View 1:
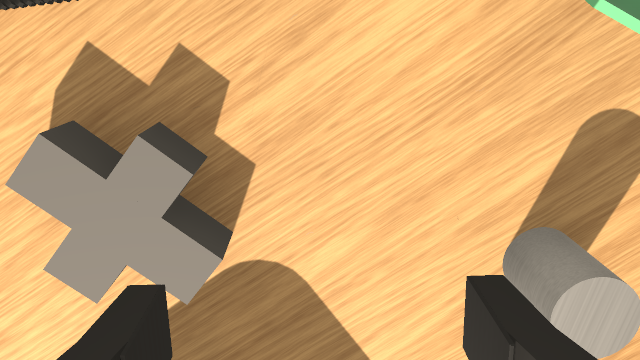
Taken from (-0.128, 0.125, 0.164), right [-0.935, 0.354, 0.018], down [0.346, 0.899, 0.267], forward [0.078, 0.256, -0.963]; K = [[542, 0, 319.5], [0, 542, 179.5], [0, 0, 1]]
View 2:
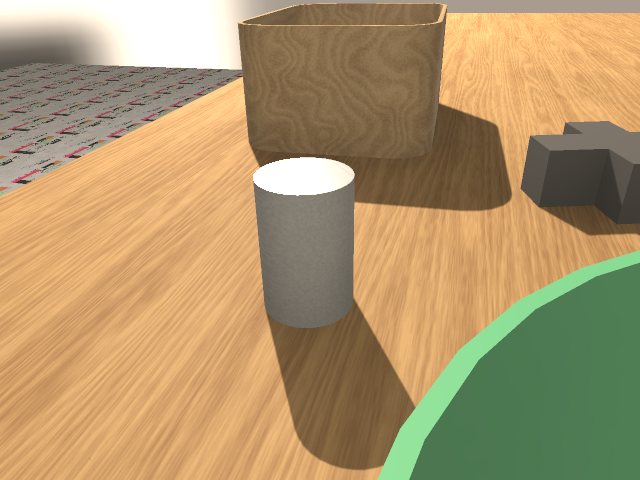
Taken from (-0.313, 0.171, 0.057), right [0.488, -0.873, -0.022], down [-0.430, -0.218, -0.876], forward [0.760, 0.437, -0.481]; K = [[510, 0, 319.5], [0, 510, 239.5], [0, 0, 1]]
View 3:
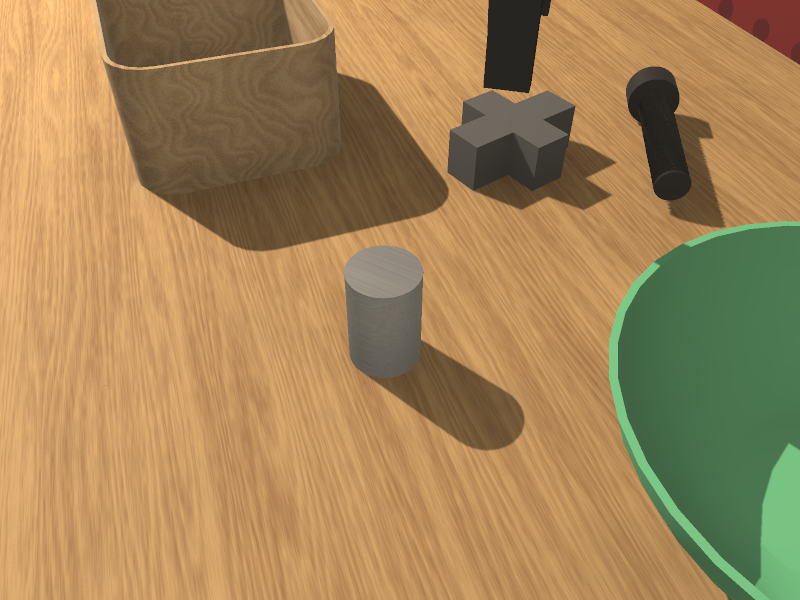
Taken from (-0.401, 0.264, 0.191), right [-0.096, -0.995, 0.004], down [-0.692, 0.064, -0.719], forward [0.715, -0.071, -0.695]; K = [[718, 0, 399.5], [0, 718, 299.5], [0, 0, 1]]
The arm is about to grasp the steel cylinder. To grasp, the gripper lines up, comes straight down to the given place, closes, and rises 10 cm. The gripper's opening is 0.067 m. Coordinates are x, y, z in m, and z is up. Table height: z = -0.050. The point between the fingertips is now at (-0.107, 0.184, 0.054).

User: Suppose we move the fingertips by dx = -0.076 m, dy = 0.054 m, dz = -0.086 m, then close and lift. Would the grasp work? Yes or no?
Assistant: Yes

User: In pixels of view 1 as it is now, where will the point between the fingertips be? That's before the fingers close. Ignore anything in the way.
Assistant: (543, 255)

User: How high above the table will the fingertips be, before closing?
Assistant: 0.017 m
